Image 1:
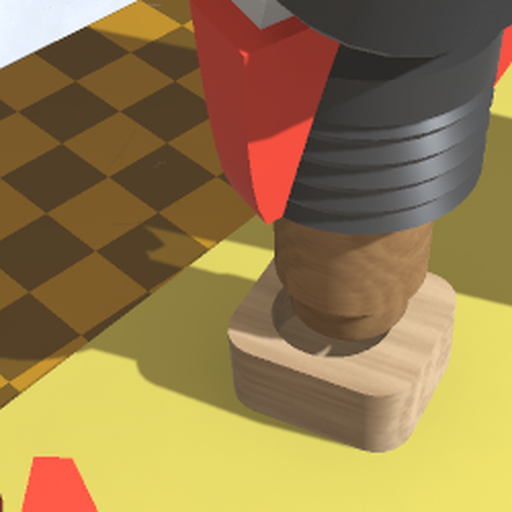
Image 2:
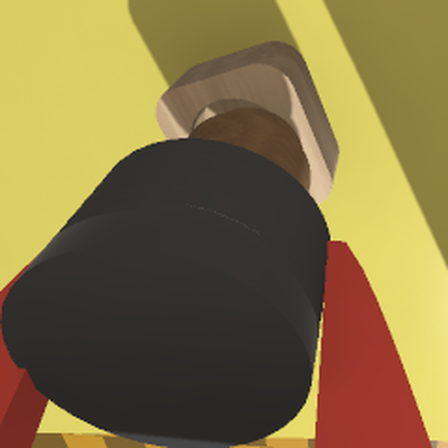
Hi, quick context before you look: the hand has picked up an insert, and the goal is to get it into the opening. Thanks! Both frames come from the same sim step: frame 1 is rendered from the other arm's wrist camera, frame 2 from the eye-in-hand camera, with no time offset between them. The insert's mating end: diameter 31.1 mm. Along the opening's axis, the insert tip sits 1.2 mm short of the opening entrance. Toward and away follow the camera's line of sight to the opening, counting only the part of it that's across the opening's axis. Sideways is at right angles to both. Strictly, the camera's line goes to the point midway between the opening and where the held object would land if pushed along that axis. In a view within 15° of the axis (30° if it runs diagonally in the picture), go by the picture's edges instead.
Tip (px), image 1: (349, 299)
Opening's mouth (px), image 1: (333, 311)
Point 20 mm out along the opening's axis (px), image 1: (332, 254)
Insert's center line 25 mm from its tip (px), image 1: (353, 226)
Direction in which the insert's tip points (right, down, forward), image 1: [-0.04, 0.62, 0.78]
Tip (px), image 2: (256, 150)
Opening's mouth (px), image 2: (240, 145)
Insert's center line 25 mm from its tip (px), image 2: (237, 192)
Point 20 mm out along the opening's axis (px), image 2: (223, 176)
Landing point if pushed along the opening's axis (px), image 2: (257, 148)
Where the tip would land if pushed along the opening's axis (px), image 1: (349, 302)

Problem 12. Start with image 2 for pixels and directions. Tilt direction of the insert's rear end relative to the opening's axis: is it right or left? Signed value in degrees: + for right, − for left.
+1.6

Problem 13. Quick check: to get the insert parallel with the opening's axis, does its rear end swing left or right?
Left

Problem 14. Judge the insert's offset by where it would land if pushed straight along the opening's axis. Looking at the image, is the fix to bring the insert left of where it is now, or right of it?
The fix is to bring it left.

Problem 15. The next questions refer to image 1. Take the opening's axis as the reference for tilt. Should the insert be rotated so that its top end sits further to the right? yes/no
no

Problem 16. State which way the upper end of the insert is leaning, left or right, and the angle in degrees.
Right, 1.6 degrees

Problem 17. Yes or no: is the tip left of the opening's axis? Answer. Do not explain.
No
